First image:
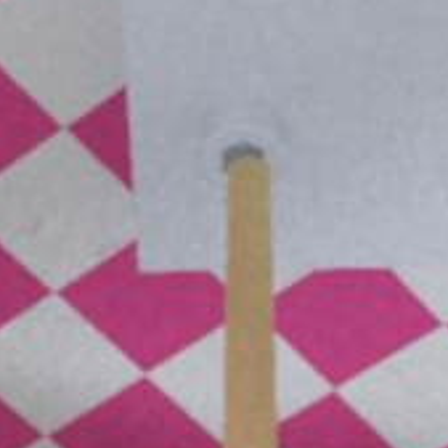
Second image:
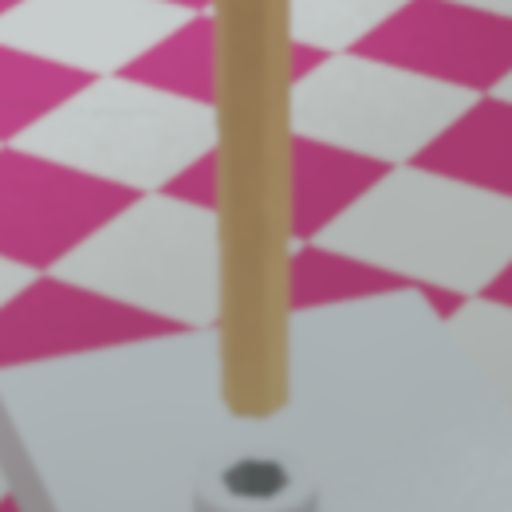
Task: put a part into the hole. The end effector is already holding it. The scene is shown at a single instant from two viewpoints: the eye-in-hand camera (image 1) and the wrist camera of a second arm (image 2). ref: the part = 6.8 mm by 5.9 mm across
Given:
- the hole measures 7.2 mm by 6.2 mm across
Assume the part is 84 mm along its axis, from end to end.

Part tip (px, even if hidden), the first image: [249, 173]
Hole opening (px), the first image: [242, 161]
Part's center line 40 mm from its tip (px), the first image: [250, 371]
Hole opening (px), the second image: [255, 478]
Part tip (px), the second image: [255, 403]
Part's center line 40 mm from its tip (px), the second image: [252, 27]
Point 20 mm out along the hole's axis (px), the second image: [255, 304]
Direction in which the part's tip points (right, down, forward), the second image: [-0.01, 0.81, 0.58]
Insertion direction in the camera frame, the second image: [-0.01, 0.82, 0.58]
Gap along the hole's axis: 6.9 mm
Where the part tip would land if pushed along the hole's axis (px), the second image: [255, 461]
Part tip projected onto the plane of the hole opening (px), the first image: [248, 145]
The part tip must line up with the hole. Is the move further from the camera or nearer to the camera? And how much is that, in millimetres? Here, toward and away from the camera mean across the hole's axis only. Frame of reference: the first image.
Further, 2.7 mm
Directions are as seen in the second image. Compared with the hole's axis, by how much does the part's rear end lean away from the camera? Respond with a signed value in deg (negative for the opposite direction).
0
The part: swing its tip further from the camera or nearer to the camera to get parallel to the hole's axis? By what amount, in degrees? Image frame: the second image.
0°
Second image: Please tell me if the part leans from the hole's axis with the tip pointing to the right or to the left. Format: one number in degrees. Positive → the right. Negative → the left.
0
